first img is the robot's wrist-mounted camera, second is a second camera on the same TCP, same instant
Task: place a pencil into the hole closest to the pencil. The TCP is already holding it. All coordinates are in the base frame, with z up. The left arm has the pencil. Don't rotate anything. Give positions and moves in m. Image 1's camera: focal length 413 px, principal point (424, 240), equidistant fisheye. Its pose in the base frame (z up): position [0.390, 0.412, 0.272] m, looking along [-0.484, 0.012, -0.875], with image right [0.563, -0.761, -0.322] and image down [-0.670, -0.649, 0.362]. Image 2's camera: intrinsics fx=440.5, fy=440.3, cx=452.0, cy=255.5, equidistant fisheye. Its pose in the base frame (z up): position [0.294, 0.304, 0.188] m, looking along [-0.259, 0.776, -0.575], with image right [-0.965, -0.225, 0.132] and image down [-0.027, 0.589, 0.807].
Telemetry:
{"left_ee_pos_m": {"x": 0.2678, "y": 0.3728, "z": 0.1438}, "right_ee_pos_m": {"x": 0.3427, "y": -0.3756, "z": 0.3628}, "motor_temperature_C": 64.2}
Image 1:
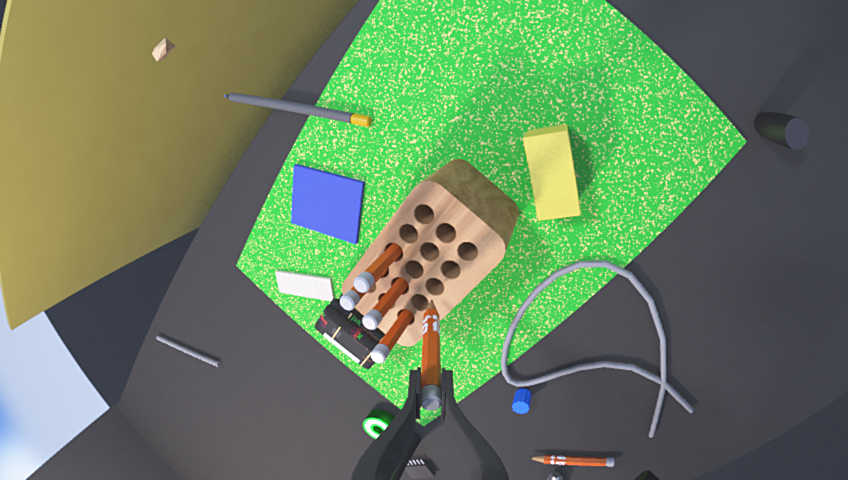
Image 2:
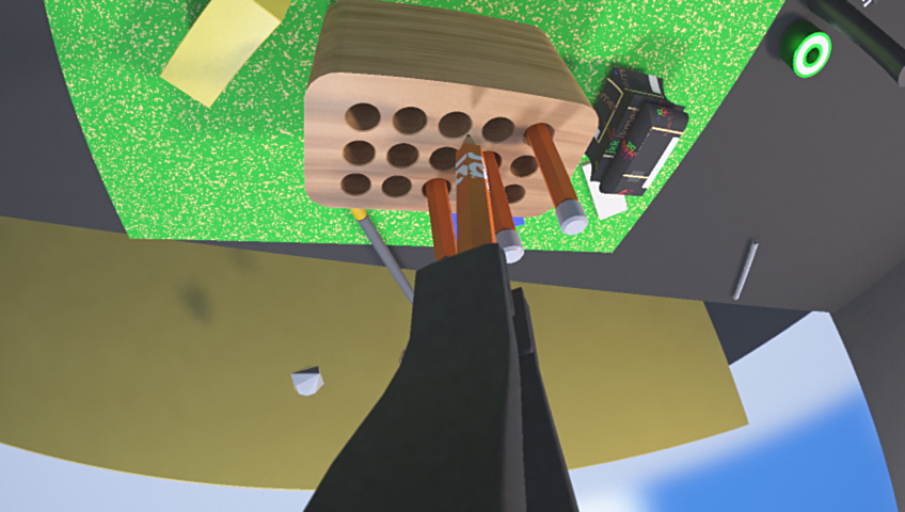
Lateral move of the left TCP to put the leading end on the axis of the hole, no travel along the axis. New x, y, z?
{"x": 0.2702, "y": 0.3760, "z": 0.1438}

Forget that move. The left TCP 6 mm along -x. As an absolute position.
{"x": 0.2618, "y": 0.3728, "z": 0.1438}
